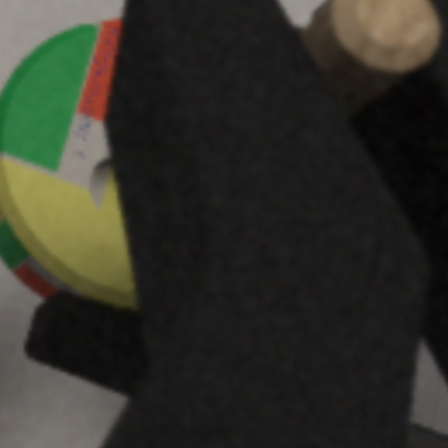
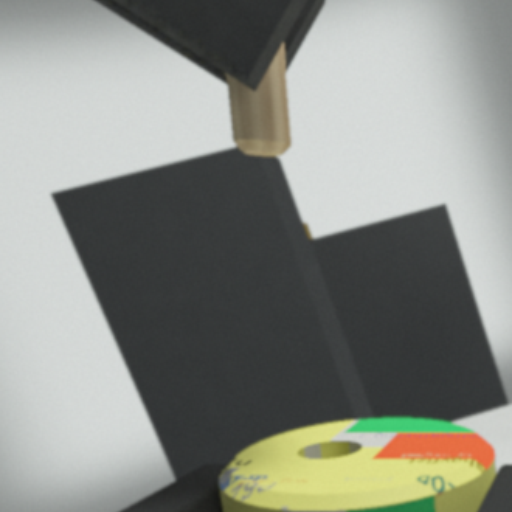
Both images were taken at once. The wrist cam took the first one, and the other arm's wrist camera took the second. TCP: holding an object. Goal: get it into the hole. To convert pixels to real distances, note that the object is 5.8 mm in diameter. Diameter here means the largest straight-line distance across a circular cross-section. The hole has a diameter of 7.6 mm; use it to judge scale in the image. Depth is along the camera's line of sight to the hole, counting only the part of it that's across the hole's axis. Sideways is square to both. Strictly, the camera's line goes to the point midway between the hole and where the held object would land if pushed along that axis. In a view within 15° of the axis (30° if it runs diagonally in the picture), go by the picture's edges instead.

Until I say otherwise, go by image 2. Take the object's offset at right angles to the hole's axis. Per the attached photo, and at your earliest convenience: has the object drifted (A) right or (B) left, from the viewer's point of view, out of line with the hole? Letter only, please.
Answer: B
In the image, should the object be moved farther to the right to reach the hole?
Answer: Yes
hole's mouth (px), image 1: (124, 189)
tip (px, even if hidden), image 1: (245, 146)
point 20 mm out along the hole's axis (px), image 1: (178, 147)
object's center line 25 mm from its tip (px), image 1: (370, 34)
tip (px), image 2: (263, 153)
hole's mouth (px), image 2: (330, 449)
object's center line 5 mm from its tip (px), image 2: (259, 104)
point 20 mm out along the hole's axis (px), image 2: (311, 285)
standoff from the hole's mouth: 34.2 mm
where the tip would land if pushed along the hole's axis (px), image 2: (302, 454)
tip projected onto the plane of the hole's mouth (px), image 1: (134, 219)
